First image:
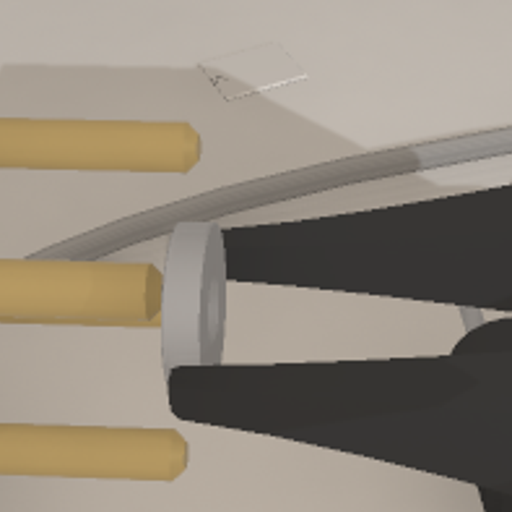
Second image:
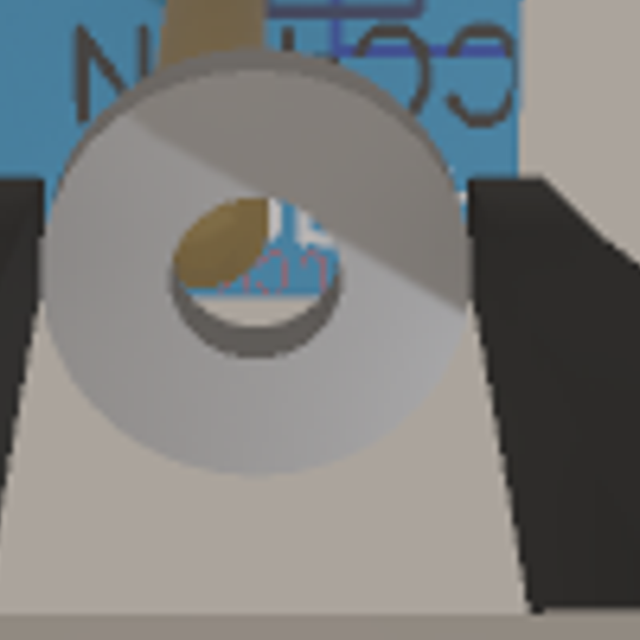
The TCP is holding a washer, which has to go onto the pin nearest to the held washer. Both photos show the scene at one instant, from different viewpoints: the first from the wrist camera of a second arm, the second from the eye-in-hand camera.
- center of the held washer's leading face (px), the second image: (256, 248)
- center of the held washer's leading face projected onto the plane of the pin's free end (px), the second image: (256, 235)
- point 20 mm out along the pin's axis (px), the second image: (191, 370)
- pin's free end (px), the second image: (200, 234)
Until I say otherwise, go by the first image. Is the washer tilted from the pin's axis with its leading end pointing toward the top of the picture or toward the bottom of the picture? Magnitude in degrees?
0 deg
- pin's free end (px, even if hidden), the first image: (164, 292)
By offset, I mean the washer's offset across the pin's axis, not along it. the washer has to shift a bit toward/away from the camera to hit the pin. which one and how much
away, 2.3 mm
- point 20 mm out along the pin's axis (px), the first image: (312, 296)
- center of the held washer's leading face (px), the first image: (176, 308)
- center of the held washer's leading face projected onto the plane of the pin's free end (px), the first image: (160, 307)
